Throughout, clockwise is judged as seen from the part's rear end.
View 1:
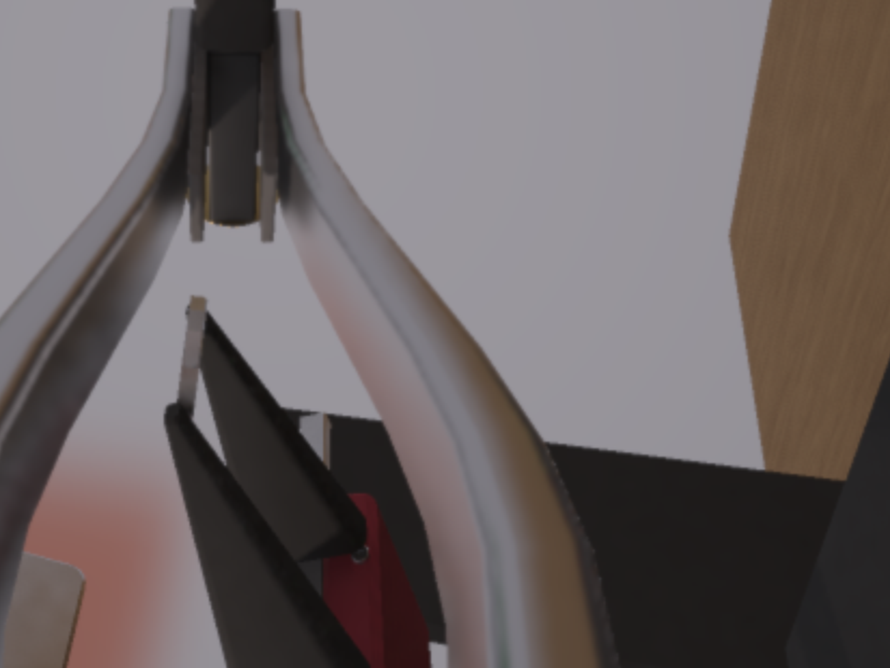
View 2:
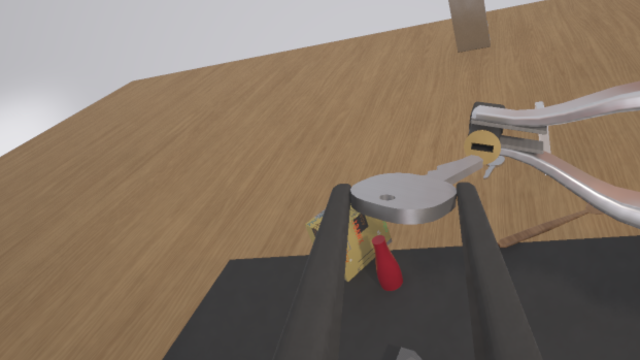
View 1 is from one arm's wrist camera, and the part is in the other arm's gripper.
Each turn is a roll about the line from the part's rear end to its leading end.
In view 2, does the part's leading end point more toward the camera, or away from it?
Away
